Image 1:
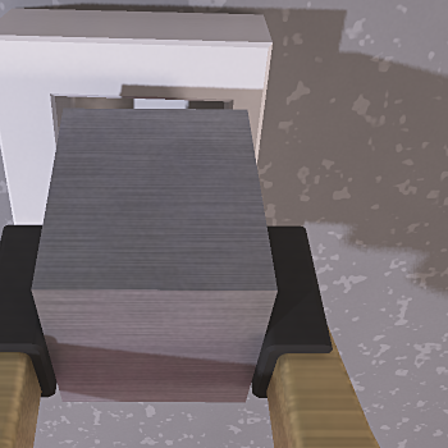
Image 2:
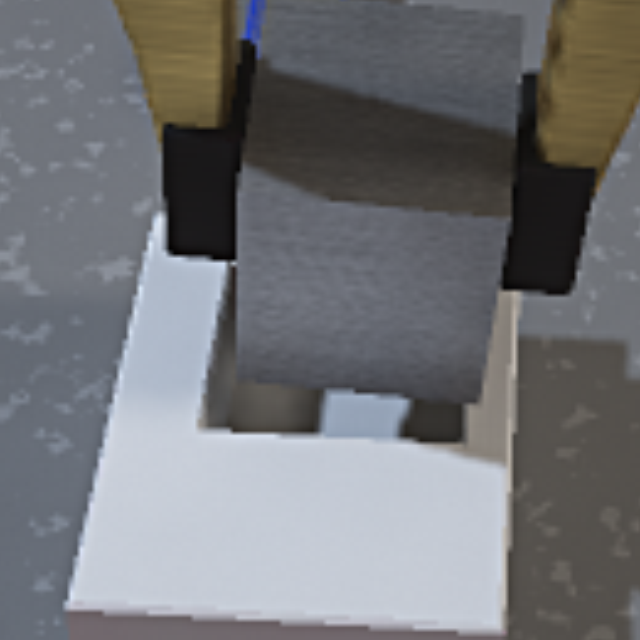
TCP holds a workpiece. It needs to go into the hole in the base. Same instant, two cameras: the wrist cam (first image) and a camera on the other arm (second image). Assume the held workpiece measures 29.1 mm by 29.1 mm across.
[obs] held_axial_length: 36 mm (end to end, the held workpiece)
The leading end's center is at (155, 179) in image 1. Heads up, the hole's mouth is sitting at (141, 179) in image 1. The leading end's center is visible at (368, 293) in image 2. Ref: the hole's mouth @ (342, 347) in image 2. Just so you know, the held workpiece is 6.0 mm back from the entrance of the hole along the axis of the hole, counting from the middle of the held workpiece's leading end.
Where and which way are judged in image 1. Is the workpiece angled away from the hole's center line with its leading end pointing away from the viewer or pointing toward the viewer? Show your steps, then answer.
Leading end at (155, 179)
30 mm back along its center line: (154, 317)
If it were straight, that would be at (139, 282)
The difference has a component of 36.4 px away from the viewer
At about 5.44 px/mm, that's 36.4 / 5.44 = 6.7 mm
Its tail end leans asin(6.7 / 30) = 13° that way, so its leading end points toward the viewer
Answer: toward

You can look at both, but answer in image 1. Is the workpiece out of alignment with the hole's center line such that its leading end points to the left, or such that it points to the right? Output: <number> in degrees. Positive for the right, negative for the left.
-6

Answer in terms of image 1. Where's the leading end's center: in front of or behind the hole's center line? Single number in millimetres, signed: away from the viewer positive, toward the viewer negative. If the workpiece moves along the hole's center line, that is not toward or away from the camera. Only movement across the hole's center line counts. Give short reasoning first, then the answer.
Image 1: leading end at (155, 179), hole at (141, 179)
Image 2: leading end at (368, 293), hole at (342, 347)
Let g be the gap along the axis, d the offset away from image 1's camera, and s the offset to the right in image 1
s ≈ 2.4 mm
In image 1 it looks -0.5 mm out along the axis: 0.47 g + 0.88 d - 0.02 s = -0.5
In image 2 it looks 6.5 mm out along the axis: 0.75 g - 0.64 d - 0.16 s = 6.5
Solving: g = 6.0 mm, d = -3.7 mm
Answer: -3.7

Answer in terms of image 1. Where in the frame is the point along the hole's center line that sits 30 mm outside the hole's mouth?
(123, 274)

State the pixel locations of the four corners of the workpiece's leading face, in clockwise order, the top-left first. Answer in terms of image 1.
(63, 108), (247, 109), (228, 235), (81, 235)

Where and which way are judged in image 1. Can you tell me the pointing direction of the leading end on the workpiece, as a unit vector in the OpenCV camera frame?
[0.00, -0.79, 0.62]

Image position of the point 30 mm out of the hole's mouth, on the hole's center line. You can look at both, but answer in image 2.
(340, 150)

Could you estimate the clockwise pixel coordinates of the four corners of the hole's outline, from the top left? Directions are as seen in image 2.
(232, 261), (472, 274), (461, 440), (202, 426)

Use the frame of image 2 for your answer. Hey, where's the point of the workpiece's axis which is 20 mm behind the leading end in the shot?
(377, 192)

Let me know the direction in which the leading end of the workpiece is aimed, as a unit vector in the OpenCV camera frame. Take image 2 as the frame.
[-0.07, 0.55, 0.83]

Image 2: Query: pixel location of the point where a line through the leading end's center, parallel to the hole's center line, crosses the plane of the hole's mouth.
(368, 331)

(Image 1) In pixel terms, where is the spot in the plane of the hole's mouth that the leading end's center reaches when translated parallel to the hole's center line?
(157, 164)

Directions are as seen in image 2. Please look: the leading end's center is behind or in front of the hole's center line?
behind

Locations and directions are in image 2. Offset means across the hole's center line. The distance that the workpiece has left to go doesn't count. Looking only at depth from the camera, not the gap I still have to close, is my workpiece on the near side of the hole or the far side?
It's on the far side.
